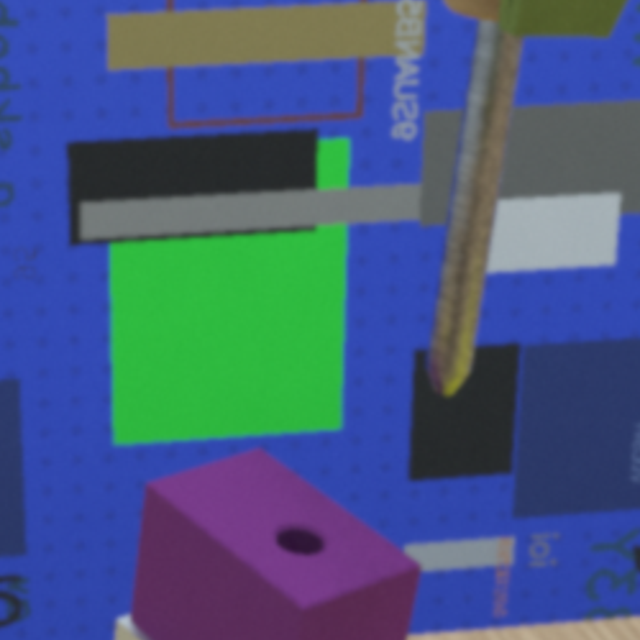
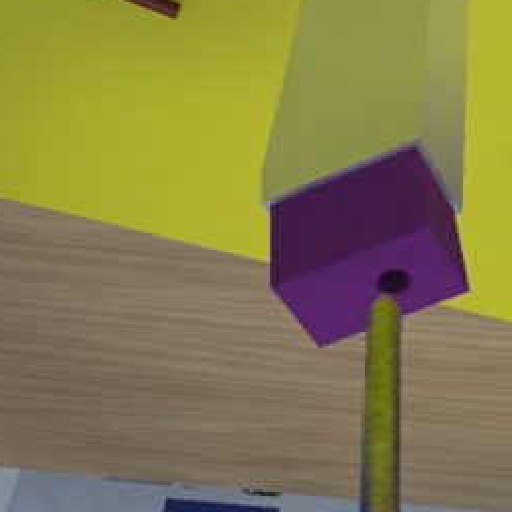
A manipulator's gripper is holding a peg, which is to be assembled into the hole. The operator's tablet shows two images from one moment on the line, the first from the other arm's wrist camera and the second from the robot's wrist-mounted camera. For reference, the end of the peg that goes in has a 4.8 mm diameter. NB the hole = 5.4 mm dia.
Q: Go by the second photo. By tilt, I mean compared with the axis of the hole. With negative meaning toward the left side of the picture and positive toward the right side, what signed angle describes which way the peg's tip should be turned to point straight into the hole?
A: -6°
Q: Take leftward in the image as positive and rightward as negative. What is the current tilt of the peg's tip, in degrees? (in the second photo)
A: -6°
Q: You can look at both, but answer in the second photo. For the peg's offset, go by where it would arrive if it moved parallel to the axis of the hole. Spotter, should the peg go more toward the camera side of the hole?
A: No
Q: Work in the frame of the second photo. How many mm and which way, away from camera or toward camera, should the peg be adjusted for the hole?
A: 15.0 mm away from the camera.
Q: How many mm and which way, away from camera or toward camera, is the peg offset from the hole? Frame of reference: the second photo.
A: 15.0 mm toward the camera.
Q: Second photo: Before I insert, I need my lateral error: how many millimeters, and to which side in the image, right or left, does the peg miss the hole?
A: 1.7 mm, left
